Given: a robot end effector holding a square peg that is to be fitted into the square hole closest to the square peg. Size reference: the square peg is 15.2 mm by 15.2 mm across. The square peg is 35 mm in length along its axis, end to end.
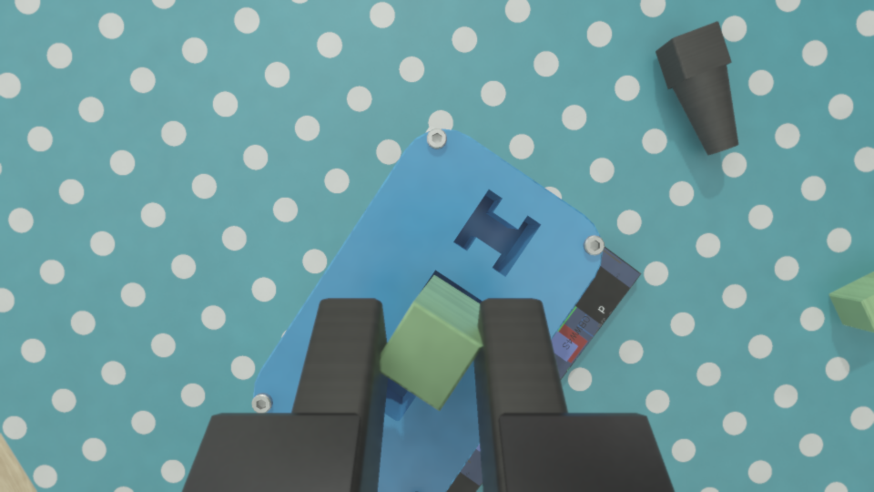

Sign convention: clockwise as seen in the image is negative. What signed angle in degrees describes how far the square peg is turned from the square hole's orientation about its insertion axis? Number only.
1.8
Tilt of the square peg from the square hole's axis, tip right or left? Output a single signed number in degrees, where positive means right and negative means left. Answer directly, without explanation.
6.4
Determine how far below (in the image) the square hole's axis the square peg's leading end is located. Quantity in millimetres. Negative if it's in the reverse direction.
0.1
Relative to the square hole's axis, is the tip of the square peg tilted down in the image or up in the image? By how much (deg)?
up, 1.3°
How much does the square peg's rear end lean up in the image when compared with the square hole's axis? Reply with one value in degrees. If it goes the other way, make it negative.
-1.3
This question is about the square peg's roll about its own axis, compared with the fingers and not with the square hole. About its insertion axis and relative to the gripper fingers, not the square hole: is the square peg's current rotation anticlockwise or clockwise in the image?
clockwise
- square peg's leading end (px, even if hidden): [443, 314]
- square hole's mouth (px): [443, 312]
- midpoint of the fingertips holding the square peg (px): [431, 329]
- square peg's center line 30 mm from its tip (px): [429, 349]
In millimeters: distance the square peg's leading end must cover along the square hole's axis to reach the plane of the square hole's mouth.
Hard to tell when looking along the axis: about 0 to 7 mm. A side view would help.
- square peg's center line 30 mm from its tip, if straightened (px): [446, 346]
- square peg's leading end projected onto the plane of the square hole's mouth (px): [443, 312]
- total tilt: 6.6°
